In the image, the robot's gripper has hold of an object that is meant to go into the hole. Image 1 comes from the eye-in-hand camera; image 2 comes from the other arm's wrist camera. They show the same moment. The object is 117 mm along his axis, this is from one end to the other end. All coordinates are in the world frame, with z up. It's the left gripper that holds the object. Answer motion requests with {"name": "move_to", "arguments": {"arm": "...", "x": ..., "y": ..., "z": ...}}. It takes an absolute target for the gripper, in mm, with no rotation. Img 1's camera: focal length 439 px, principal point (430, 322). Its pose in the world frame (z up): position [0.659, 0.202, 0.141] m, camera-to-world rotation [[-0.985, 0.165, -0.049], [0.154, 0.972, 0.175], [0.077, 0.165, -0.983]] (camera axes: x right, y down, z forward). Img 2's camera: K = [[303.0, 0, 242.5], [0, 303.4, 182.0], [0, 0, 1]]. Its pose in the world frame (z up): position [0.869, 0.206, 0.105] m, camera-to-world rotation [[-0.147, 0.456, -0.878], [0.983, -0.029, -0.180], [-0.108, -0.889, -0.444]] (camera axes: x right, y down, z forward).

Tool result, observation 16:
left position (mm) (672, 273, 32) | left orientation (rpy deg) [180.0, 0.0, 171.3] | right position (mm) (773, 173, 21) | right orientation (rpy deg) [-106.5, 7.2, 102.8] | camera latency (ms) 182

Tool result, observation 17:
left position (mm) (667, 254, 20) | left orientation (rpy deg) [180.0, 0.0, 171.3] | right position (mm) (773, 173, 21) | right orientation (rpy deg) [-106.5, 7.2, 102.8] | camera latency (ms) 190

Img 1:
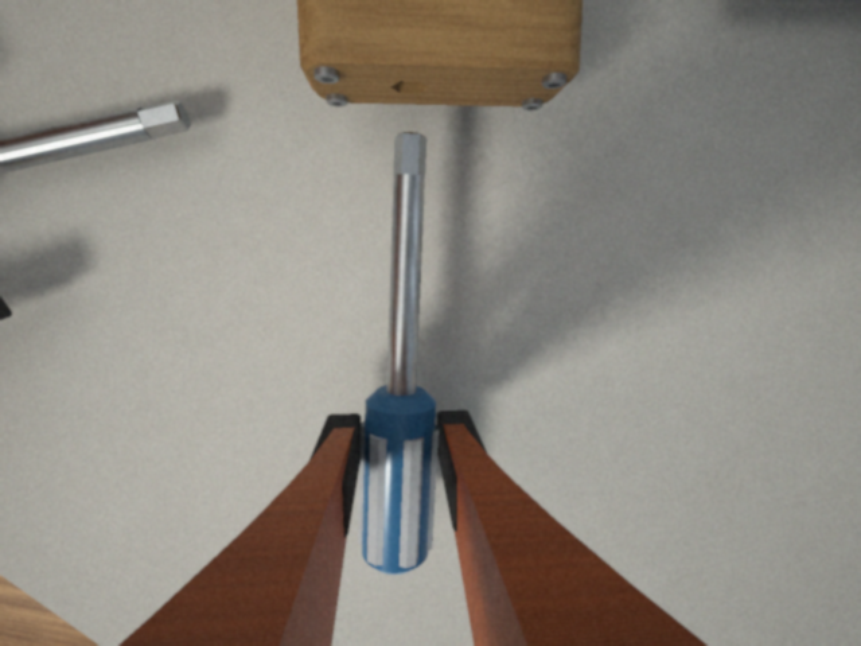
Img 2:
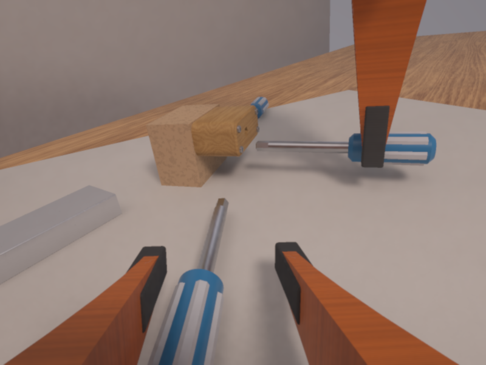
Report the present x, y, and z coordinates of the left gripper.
(667, 254, 20)
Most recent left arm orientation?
[180.0, 0.0, 171.3]
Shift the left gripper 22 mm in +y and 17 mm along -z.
{"name": "move_to", "arguments": {"arm": "left", "x": 667, "y": 276, "z": 3}}
